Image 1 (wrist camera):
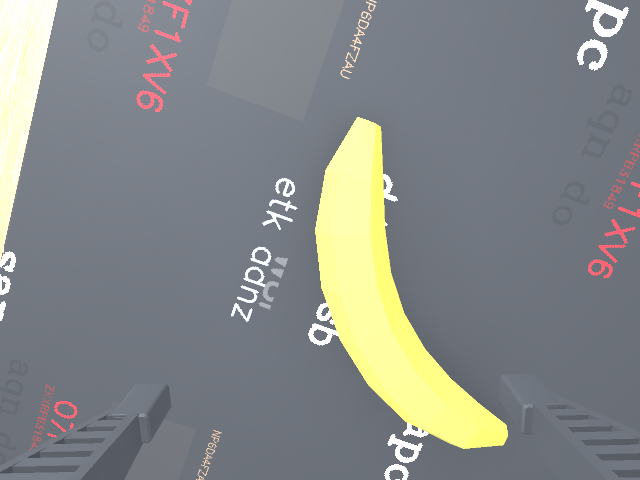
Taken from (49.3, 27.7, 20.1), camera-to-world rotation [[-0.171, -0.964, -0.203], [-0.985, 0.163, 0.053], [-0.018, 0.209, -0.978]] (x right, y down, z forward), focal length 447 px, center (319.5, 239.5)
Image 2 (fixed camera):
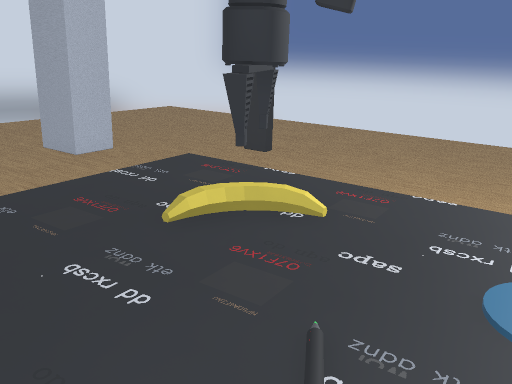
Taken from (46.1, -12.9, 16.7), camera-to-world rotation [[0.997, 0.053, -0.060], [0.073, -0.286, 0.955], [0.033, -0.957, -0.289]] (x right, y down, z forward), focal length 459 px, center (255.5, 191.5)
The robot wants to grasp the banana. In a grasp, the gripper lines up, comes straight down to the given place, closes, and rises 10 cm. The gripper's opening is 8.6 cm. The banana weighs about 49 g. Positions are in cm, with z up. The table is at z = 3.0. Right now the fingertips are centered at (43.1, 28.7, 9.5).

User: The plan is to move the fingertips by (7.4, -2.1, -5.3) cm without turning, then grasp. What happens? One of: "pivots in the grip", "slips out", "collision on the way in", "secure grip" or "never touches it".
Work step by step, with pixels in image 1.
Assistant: Open fingertips: (231, 109) and (484, 99)
Their height above the table: 1.2 cm
Way in: clear.
Between the pads: nothing. They close 1.0 cm to the side of it.
Answer: never touches it

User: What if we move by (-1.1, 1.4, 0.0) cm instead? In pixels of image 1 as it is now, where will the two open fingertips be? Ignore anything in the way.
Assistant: (130, 440) and (449, 433)
